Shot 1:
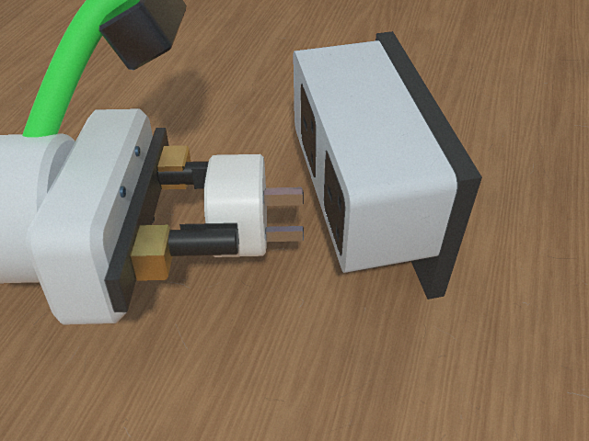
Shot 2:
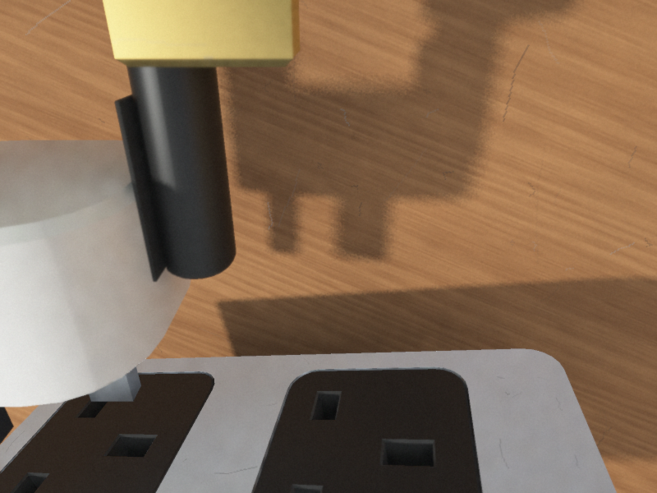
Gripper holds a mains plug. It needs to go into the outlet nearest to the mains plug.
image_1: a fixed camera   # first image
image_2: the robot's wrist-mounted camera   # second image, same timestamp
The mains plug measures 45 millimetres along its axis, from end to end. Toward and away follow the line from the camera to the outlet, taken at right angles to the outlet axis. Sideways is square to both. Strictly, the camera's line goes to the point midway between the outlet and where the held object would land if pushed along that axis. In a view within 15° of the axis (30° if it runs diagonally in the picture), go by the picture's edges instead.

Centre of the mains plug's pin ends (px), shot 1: (302, 203)
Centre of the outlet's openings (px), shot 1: (333, 204)
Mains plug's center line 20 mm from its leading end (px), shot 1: (262, 204)
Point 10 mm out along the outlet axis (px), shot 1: (313, 207)
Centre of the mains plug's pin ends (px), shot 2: (78, 395)
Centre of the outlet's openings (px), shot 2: (100, 444)
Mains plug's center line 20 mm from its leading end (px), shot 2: (48, 310)
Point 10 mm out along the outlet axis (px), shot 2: (80, 409)
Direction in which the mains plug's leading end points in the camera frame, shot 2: [0.00, 0.89, 0.46]
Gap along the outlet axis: 14.8 mm
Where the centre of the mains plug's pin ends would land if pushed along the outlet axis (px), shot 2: (108, 448)
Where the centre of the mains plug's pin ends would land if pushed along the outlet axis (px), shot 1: (332, 199)

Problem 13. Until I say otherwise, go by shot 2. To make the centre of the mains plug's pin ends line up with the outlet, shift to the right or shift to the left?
Left

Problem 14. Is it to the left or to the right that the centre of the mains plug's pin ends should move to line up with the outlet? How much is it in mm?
0.9 mm left

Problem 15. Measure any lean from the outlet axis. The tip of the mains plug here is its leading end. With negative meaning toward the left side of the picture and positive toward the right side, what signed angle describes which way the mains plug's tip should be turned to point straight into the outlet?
+6.1°

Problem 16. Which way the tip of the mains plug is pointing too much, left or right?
It points too much to the left.

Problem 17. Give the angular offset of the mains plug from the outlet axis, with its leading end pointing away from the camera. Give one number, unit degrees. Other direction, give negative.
8.6

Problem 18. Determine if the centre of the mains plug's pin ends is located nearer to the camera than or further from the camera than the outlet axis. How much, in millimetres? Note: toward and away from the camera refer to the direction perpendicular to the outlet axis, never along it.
2.6 mm nearer

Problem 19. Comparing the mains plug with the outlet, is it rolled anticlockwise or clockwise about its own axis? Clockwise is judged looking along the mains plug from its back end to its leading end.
Anticlockwise

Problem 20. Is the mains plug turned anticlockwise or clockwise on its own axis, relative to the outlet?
Anticlockwise

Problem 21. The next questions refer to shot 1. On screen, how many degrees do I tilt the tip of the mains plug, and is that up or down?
7.9°, up

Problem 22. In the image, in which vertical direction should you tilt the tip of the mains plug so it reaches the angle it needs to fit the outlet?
Up

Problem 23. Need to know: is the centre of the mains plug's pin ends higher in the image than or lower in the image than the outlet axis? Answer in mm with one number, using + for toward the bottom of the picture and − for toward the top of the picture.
-2.5
